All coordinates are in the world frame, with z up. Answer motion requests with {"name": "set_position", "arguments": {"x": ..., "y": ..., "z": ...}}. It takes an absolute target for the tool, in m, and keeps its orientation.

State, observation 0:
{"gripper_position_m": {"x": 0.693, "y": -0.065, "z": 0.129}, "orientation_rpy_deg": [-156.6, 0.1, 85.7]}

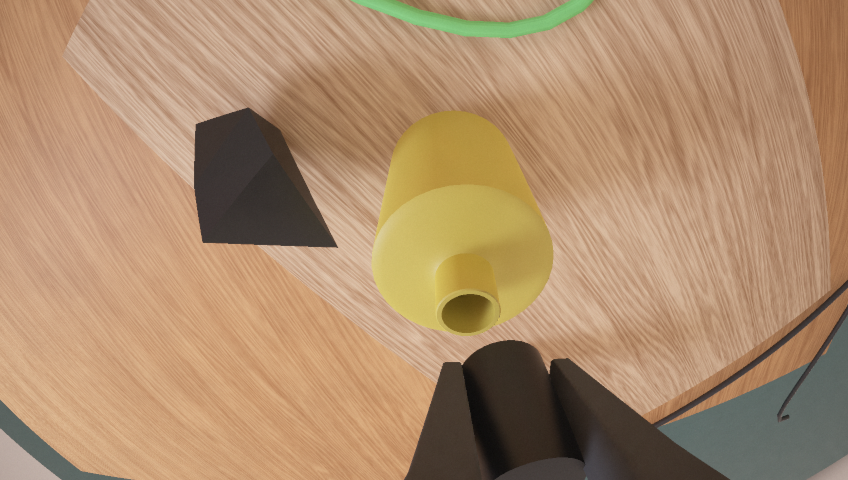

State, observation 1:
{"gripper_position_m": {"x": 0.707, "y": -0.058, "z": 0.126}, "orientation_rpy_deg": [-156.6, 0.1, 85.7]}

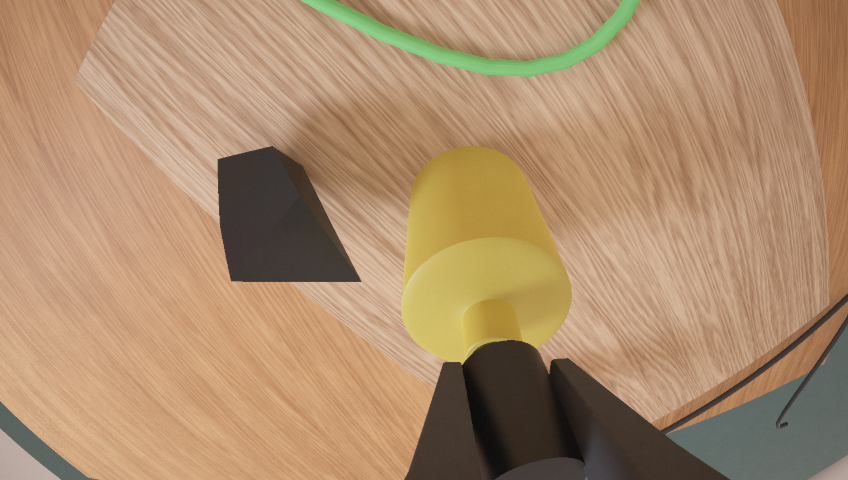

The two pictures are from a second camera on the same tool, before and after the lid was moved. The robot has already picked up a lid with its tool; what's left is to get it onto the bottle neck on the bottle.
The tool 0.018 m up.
{"name": "set_position", "arguments": {"x": 0.707, "y": -0.058, "z": 0.144}}
